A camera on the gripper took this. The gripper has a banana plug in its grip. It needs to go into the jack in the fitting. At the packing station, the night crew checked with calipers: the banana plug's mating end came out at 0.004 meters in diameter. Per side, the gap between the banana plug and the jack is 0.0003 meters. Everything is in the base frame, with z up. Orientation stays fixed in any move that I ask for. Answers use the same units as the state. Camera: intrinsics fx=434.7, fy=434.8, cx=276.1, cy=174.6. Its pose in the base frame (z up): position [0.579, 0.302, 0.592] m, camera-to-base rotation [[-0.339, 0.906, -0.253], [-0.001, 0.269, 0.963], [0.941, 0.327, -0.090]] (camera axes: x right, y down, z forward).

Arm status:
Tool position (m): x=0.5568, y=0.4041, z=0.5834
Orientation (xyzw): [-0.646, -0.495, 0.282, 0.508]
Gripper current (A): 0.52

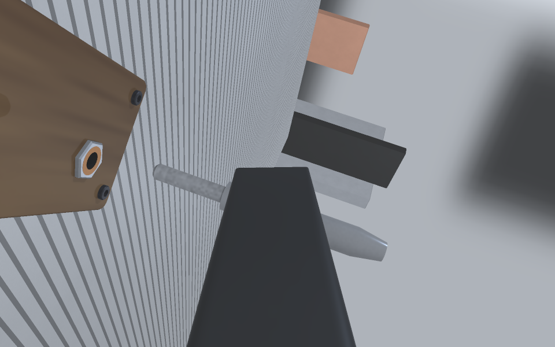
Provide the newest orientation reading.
[-0.646, -0.495, 0.282, 0.508]

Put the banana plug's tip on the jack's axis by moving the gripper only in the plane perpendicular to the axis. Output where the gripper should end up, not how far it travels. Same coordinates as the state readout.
x=0.5596, y=0.4051, z=0.5834
